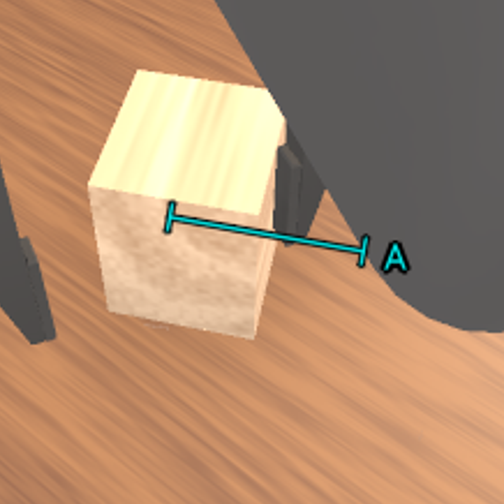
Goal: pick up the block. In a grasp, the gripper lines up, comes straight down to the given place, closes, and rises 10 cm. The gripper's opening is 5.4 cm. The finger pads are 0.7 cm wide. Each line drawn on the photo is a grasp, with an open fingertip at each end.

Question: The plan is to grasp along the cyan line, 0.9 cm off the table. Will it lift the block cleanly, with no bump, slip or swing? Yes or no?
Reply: No
